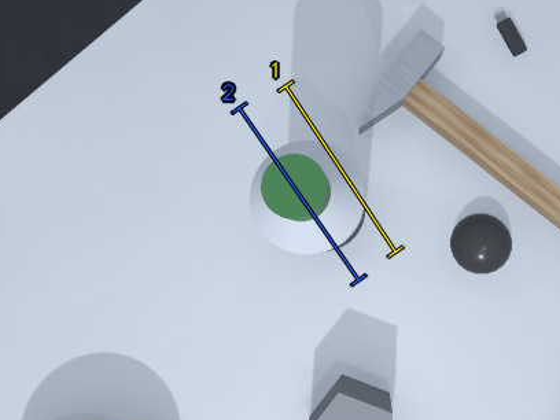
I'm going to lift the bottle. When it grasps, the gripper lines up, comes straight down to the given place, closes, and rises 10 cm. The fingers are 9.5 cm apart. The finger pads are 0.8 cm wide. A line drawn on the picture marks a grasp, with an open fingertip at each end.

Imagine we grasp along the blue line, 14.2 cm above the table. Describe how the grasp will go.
It's held firmly, and lifts cleanly.
